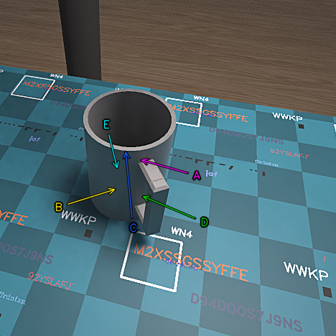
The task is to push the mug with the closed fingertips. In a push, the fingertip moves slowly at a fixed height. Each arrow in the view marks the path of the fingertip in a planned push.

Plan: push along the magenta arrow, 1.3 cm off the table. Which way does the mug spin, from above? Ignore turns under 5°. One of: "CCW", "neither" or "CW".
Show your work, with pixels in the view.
The push goes from (187, 173) to (141, 160).
In the view, it goes mostly left.
The center of mass is at (129, 167). Projected to the push's height, it's at (128, 187).
The push's line passes above the center of mass.
Pushing left, above the center of mass, turns it counterclockwise.
Answer: CCW
